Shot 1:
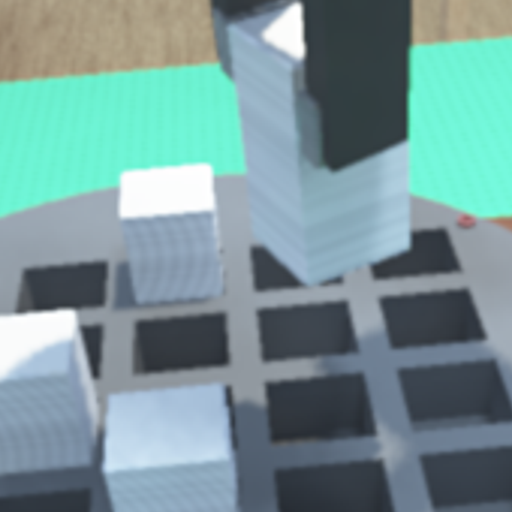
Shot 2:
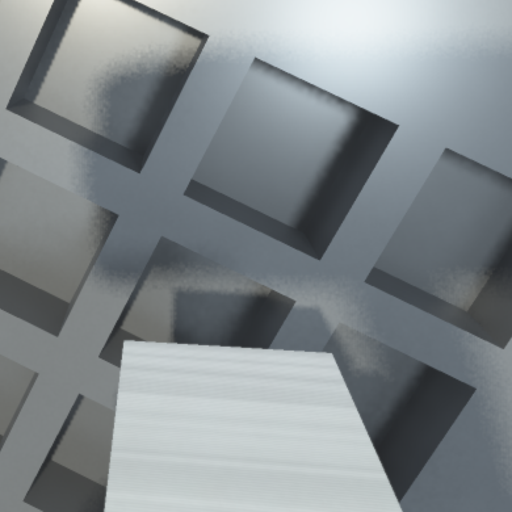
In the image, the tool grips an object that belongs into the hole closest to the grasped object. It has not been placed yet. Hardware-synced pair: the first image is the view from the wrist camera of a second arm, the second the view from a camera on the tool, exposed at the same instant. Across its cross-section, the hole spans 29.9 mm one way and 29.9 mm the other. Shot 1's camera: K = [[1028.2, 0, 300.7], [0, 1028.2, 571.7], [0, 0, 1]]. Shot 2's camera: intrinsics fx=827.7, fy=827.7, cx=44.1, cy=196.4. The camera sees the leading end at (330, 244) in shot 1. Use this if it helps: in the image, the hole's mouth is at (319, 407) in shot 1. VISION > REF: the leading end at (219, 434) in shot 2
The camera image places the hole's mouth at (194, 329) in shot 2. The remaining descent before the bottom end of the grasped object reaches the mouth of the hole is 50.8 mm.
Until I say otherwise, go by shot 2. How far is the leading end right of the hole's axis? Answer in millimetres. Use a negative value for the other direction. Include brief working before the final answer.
Leading end at (219, 434), hole at (194, 329)
Gap along the axis ≈ 50.8 mm
Pushed straight in, it lands at (206, 310)
Its miss has a component of 13.7 px right
Scale that way ≈ 4.95 px/mm
Offset = 13.7 / 4.95 = 2.8 mm
Answer: +2.8

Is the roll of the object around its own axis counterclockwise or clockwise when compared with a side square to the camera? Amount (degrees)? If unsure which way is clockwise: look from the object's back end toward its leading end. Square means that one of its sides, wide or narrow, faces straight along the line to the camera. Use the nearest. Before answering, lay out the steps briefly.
Across its leading end, its midline runs from (126, 427) to (315, 442)
Square to the camera, that would run from (127, 440) to (315, 428)
So it's rolled about 9° clockwise
Answer: 9 degrees clockwise

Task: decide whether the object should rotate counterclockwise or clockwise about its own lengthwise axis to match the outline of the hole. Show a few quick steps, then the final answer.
Across its leading end, its midline runs from (126, 427) to (315, 442)
Matched to the hole, that would run from (136, 394) to (304, 475)
So it's rolled about 24° counterclockwise
Answer: Clockwise

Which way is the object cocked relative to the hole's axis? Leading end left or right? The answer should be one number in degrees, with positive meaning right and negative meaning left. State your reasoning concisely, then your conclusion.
Leading end at (219, 434)
10 mm back along its center line: (224, 474)
If it were straight, that would be at (223, 472)
The difference has a component of 0.6 px right
At about 7.64 px/mm, that's 0.6 / 7.64 = 0.1 mm
Its back end leans asin(0.1 / 10) = 1° that way, so its leading end points left
Answer: -1

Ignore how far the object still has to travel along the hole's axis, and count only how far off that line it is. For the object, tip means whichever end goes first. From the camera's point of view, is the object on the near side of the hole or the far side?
The near side.

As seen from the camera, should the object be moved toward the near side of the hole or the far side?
far

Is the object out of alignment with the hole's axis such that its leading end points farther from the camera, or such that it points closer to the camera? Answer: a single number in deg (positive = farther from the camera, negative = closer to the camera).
-2
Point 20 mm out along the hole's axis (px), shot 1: (316, 349)
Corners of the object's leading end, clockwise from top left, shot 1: (257, 238), (348, 205), (404, 250), (310, 287)
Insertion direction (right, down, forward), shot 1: [0.06, 0.68, 0.73]
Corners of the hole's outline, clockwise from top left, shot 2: (161, 235), (296, 301), (226, 420), (98, 357)
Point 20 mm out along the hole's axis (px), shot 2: (197, 371)
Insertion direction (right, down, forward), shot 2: [0.15, -0.22, 0.96]
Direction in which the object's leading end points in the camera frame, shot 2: [0.14, -0.25, 0.96]
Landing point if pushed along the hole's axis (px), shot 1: (336, 406)
